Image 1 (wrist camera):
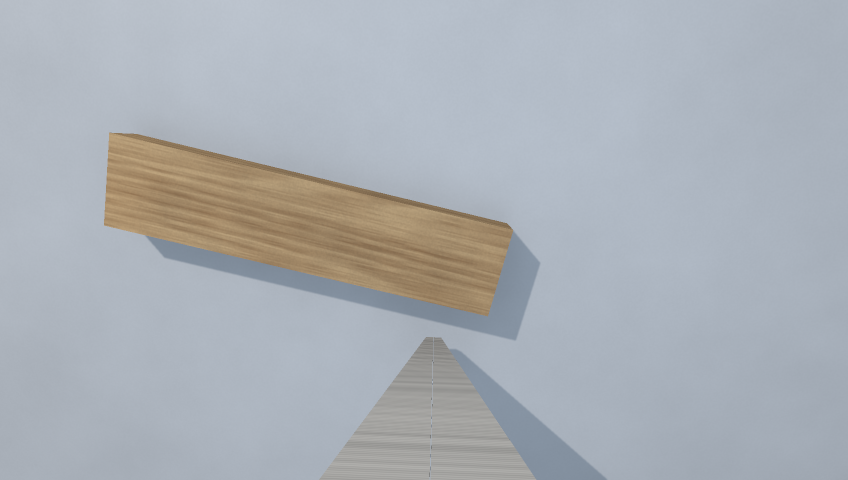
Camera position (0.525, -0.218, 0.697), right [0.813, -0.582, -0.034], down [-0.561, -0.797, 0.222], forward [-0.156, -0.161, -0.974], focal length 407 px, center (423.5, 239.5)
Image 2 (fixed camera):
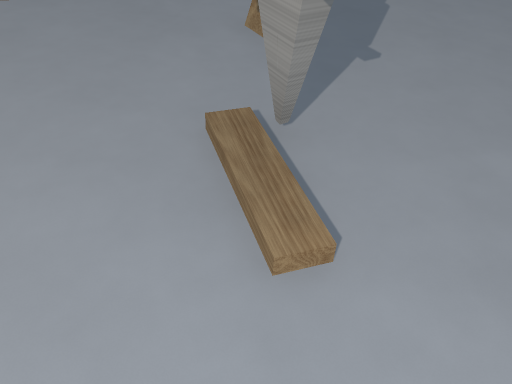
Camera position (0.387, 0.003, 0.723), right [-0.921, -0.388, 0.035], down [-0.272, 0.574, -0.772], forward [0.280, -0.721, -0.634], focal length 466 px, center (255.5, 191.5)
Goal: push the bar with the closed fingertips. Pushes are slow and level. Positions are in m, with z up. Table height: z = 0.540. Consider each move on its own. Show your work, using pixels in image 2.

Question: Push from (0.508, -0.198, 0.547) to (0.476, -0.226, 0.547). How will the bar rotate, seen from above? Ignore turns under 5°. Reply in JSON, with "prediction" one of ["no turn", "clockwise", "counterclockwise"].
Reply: Center of mass: (259, 175)
Path: (193, 172) to (257, 162)
Looking along the push, its line passes 0.014 m left of the center of mass.
Pushing on the left turns it clockwise.
Answer: {"prediction": "clockwise"}

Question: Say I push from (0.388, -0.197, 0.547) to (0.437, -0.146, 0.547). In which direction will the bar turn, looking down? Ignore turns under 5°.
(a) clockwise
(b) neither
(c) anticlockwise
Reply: Center of mass: (259, 175)
Path: (384, 230) to (267, 265)
Looking along the push, its line passes 0.070 m left of the center of mass.
Pushing on the left turns it clockwise.
Answer: a

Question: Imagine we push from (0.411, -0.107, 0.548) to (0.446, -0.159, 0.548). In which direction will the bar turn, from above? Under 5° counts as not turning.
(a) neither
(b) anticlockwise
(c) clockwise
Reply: Center of mass: (259, 175)
Path: (289, 346) to (260, 242)
Looking along the push, its line passes 0.011 m left of the center of mass.
The fingertip meets that side 46° from head-on, so it slides along it, and the force ends up near the center of mass.
Answer: a
